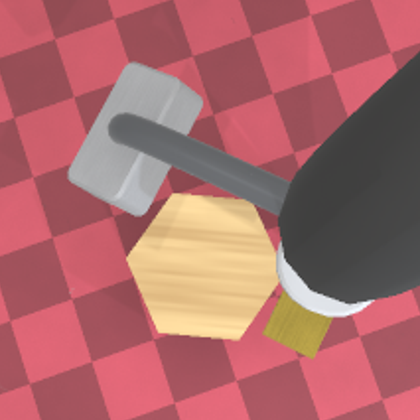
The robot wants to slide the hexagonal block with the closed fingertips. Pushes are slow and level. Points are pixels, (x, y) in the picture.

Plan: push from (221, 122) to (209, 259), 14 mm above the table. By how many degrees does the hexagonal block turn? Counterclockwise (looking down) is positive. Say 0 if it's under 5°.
0
